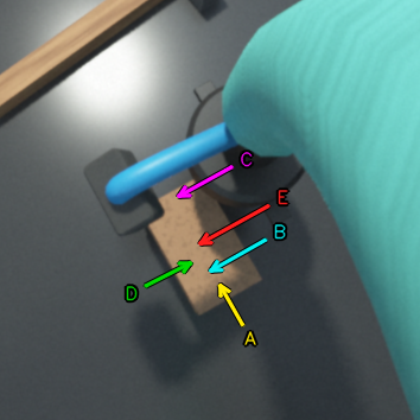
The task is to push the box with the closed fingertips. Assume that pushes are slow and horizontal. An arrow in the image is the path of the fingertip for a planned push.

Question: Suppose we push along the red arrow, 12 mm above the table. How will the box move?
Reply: It slides along with almost no turn.
